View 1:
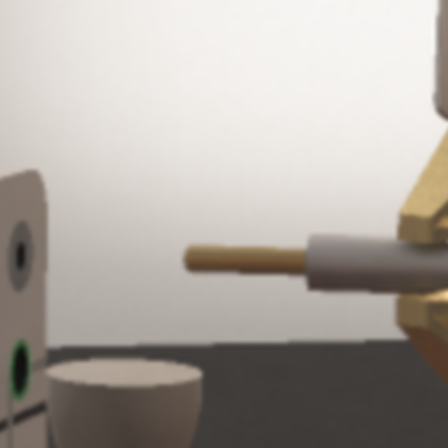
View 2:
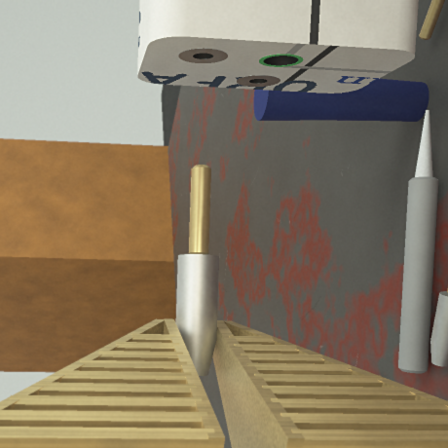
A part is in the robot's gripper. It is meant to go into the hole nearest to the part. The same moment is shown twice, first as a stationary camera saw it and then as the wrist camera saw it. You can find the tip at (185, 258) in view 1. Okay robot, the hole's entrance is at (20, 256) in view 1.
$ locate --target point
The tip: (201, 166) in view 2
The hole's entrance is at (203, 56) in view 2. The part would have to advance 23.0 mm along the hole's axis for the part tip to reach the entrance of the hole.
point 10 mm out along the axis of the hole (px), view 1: (86, 260)
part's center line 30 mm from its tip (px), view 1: (394, 265)
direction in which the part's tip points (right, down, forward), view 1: [-0.98, -0.05, 0.18]
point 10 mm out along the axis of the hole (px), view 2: (201, 105)
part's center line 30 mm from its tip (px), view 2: (196, 316)
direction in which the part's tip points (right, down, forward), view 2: [0.03, -1.00, 0.02]
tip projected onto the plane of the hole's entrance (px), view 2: (206, 48)
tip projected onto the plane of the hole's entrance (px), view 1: (33, 249)
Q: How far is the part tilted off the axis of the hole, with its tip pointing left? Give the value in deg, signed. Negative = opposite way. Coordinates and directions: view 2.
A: 0
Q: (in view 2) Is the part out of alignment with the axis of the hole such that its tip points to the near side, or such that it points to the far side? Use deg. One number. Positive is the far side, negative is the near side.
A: +6
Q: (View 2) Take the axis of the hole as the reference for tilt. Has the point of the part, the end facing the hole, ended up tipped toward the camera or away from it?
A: Away from it
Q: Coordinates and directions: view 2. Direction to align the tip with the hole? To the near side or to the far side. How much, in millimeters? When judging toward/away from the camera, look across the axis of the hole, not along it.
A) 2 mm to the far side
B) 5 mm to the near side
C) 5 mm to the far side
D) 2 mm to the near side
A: C
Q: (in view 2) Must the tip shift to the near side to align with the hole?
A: no
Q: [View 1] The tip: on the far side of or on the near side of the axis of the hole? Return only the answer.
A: far side
